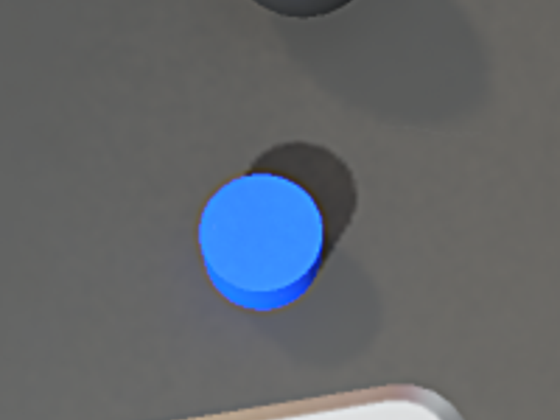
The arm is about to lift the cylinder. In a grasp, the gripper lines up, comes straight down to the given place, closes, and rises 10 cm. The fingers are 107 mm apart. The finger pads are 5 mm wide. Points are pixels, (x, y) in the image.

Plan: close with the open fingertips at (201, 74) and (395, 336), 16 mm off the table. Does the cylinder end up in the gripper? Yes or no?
No
